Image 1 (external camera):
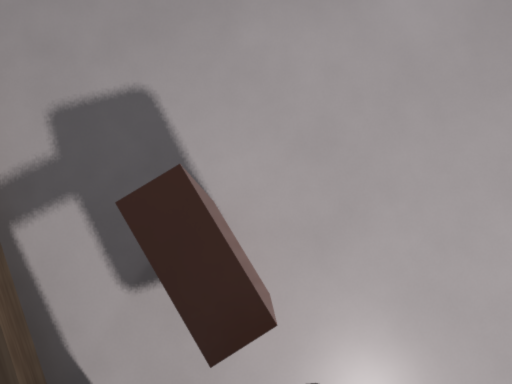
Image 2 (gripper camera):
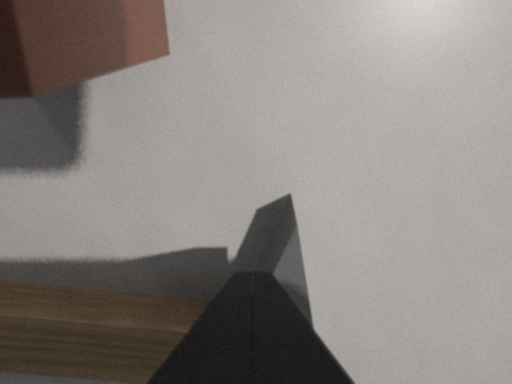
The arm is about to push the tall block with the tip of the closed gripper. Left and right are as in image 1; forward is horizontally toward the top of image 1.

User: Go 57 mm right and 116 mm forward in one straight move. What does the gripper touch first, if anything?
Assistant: The tall block
